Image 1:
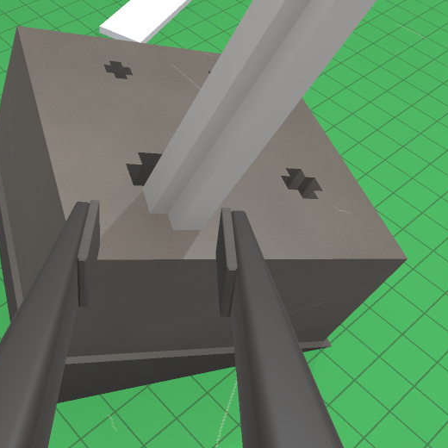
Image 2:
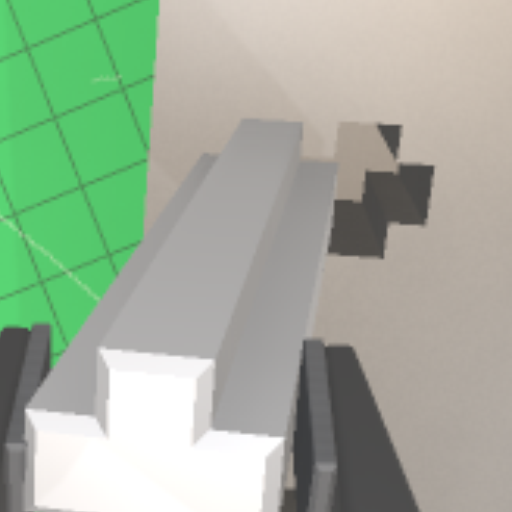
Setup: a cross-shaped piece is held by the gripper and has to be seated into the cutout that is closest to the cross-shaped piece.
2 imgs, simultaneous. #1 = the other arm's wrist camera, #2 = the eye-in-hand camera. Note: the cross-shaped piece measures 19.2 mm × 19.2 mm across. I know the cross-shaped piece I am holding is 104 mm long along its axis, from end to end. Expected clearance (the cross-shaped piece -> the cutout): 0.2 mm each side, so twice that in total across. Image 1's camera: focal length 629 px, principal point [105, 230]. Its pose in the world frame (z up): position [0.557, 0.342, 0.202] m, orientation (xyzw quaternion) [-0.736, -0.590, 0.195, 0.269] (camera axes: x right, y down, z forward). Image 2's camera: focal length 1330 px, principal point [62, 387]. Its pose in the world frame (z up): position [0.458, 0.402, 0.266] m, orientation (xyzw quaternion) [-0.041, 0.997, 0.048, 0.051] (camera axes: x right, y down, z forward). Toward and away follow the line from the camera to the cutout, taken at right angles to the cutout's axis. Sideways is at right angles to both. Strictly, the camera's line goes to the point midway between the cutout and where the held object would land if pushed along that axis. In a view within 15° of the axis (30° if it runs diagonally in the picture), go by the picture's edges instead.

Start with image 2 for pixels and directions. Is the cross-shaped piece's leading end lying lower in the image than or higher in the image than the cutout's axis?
higher
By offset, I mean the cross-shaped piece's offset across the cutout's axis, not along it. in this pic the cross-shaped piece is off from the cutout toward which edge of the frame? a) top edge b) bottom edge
a
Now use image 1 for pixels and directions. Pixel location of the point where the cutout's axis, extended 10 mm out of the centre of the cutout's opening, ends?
[172, 151]
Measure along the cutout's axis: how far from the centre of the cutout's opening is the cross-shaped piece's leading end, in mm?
2.5 mm
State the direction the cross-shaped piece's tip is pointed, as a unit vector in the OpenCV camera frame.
[-0.32, 0.56, 0.76]
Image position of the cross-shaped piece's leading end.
[175, 203]
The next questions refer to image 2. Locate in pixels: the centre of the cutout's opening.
[361, 191]
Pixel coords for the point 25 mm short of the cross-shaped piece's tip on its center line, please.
[251, 227]
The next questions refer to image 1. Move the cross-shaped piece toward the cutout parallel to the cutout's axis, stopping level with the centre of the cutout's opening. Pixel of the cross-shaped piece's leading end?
[172, 210]
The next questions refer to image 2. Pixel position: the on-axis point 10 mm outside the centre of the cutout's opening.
[367, 206]
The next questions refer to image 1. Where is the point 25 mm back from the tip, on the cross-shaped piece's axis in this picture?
[215, 144]
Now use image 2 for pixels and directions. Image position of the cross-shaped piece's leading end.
[268, 185]
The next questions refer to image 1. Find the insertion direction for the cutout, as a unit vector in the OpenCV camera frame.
[-0.29, 0.65, 0.71]
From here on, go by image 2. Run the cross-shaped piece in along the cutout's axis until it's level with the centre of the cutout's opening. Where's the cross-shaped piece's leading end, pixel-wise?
[267, 182]
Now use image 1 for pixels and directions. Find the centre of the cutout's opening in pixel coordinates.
[159, 176]
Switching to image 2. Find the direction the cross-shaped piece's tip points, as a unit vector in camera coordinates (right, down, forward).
[0.23, -0.35, 0.91]
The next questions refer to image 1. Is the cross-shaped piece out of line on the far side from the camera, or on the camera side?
On the camera side, 11.1 mm.
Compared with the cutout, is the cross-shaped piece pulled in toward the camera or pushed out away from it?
Pulled in
